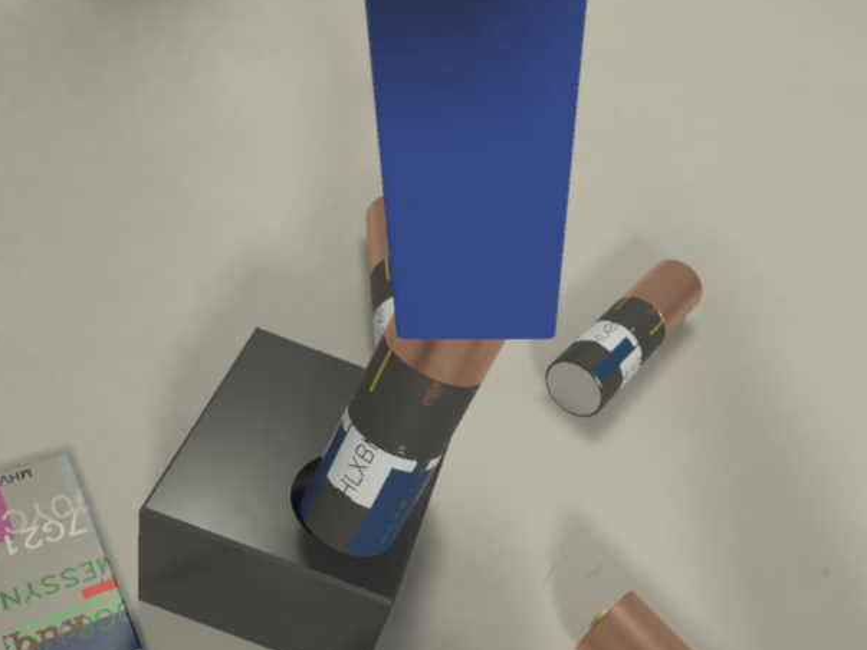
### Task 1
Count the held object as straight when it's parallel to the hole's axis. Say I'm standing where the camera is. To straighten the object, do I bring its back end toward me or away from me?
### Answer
Toward

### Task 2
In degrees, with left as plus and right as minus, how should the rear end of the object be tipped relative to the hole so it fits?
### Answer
+8°

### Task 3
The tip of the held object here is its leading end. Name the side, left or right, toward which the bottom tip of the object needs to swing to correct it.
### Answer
right

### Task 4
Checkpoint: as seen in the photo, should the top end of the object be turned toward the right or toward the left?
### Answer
left

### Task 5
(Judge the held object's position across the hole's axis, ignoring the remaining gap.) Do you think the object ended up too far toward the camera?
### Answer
Yes

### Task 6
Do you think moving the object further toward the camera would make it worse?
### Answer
Yes

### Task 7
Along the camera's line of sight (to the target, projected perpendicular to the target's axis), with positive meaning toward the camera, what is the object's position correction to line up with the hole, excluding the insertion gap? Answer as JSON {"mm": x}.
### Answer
{"mm": -7}
